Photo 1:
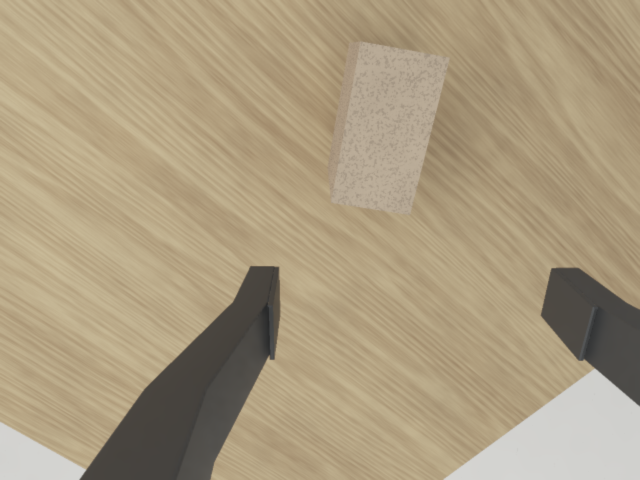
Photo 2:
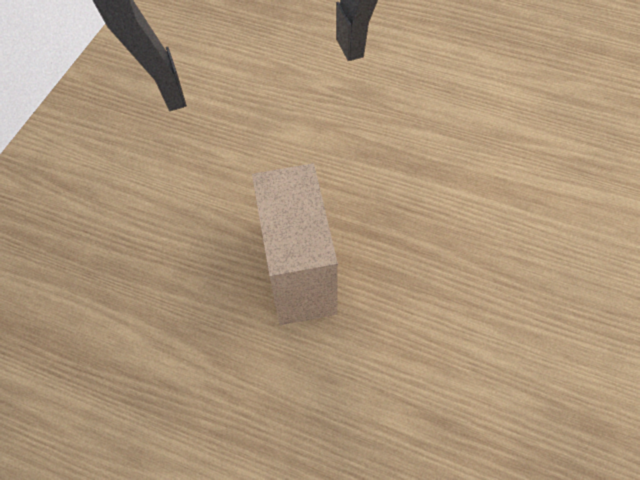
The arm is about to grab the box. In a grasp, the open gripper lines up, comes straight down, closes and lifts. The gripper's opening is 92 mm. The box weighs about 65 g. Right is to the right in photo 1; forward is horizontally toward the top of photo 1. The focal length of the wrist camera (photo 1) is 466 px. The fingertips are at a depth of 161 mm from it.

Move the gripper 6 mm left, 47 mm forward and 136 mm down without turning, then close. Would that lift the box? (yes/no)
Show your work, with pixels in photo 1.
Open fingertips: (283, 103) and (442, 105)
Their height above the table: 34 mm
Way in: clear.
The fingers overlap it by 43 mm from their tips.
Width at the pads: 42 mm
Once gripped, the pads press on it head-on.
Weight: about 65 g
Center of mass: (377, 122), 9 mm horizontally from the middle of where it's gripped
The pads can hold that.
Answer: yes
